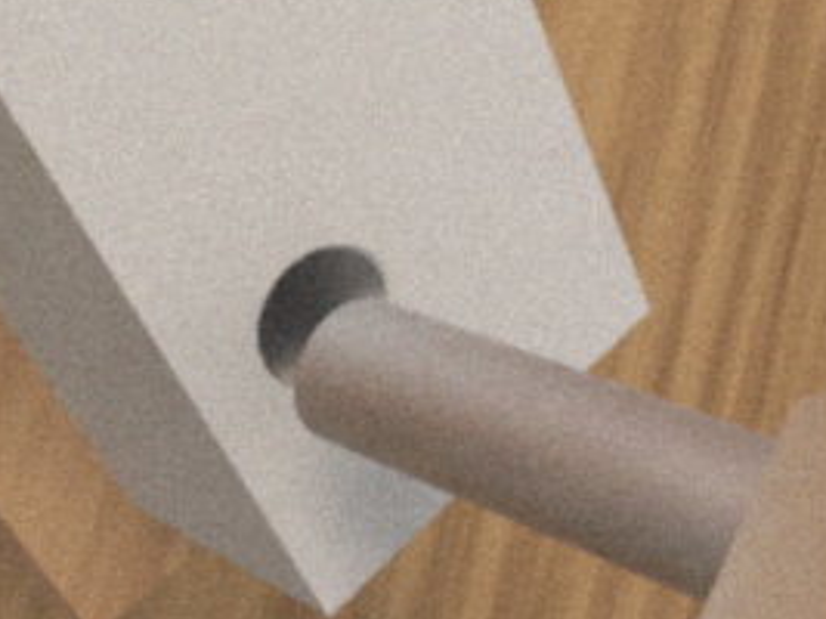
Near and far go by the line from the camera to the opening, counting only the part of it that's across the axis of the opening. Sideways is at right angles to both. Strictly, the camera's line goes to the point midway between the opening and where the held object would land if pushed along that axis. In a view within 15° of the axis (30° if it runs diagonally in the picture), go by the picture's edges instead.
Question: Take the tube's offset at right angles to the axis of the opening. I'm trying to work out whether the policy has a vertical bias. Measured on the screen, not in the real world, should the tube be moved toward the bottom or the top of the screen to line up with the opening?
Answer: Top

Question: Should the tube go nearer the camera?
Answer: No

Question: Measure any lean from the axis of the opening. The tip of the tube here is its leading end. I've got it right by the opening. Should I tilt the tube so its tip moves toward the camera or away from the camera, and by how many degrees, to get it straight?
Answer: Tip away from the camera, 7.4°

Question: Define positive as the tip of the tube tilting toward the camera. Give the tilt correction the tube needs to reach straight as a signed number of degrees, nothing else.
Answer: -7.4

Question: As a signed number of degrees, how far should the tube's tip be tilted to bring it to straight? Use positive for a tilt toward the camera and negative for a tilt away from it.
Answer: -7.4°
